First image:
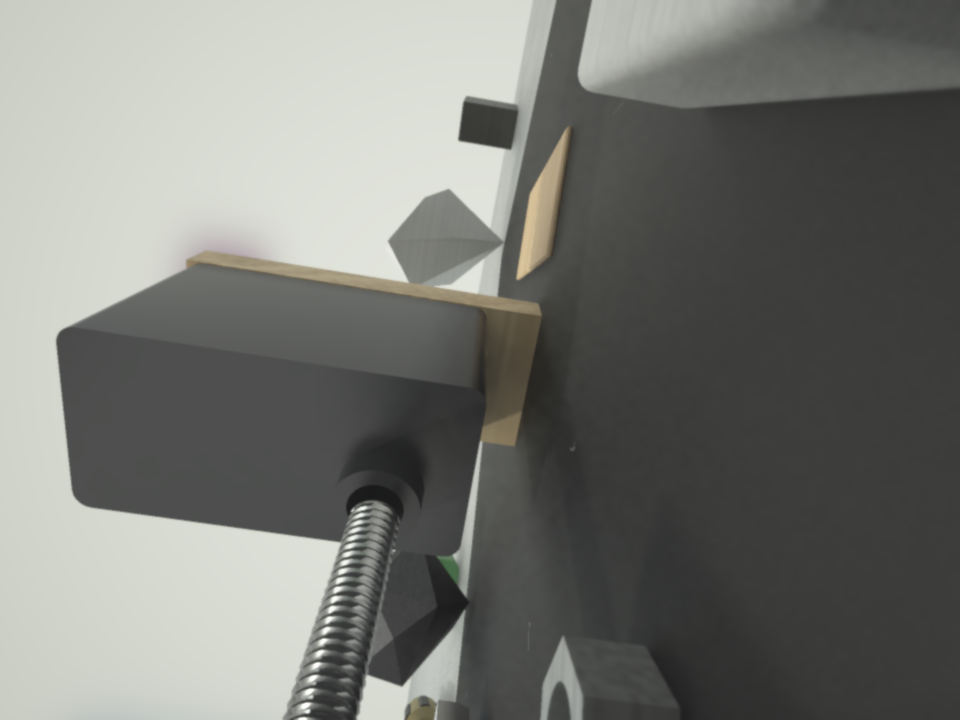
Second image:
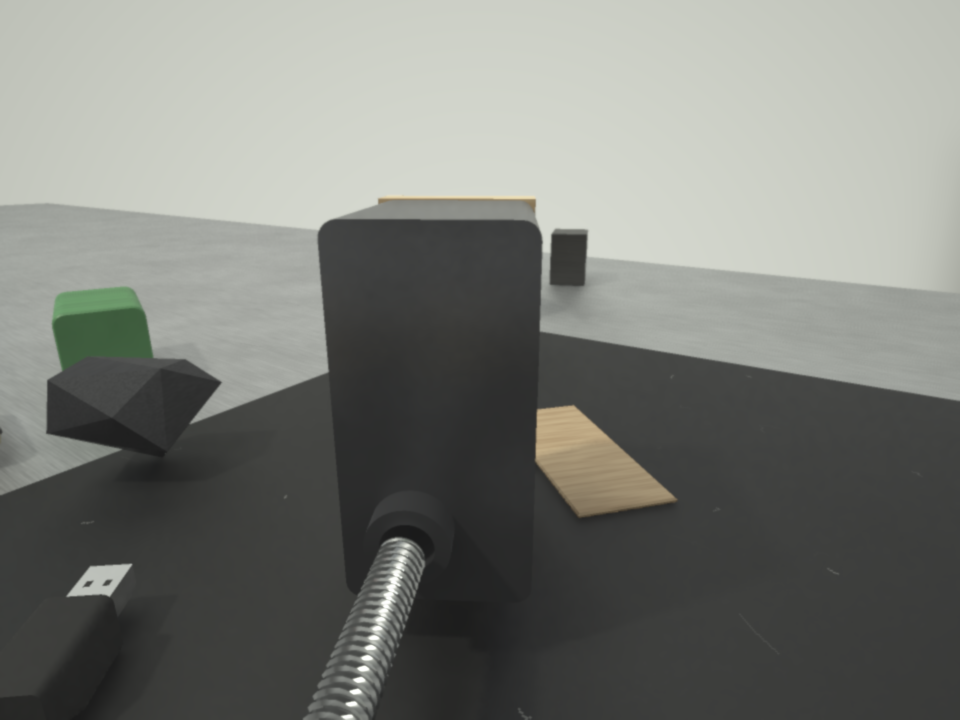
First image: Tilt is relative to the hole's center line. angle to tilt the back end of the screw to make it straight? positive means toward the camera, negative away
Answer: +4°
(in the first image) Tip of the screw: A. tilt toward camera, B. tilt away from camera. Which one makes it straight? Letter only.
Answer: B
